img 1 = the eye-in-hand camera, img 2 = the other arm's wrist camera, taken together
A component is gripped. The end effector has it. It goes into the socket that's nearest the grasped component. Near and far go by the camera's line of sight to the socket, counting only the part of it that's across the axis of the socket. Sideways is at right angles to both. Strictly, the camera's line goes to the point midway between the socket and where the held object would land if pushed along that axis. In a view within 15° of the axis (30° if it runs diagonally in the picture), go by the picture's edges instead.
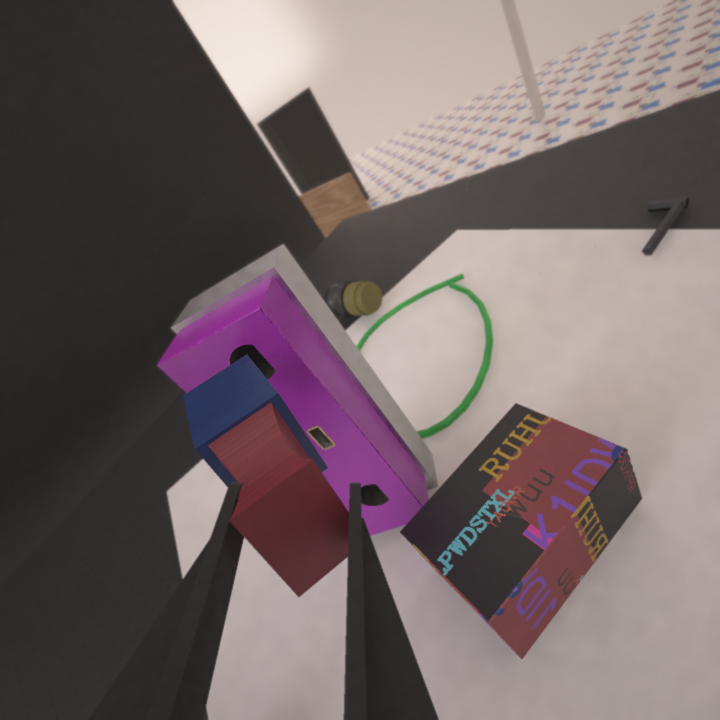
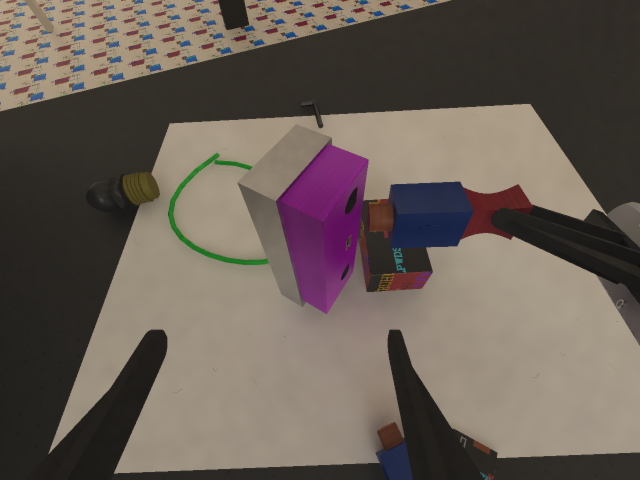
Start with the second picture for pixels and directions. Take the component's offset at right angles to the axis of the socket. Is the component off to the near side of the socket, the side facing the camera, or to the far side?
near
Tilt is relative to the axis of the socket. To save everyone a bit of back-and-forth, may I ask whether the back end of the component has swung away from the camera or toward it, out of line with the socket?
Away
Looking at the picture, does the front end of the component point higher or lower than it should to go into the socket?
lower
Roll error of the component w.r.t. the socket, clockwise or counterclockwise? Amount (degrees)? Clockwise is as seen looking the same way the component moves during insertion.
7° clockwise
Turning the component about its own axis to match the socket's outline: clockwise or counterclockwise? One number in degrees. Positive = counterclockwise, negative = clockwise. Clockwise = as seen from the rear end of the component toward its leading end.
7
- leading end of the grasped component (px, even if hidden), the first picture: (232, 393)
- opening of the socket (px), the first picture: (253, 363)
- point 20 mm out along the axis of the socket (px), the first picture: (240, 399)
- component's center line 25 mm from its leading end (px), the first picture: (247, 421)
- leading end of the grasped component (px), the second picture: (368, 217)
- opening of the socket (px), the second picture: (352, 200)
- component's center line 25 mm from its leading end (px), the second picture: (414, 216)
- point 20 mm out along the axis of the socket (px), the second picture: (384, 214)
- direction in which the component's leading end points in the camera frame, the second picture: [-1.00, 0.03, 0.06]
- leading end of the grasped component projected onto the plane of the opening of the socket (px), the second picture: (347, 208)
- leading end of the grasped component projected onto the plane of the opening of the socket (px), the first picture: (241, 370)
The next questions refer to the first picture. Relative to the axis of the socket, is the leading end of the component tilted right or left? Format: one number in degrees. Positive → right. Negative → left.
-16
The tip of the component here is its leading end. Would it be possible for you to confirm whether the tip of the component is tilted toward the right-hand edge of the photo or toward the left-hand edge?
It is tilted toward the left-hand edge.
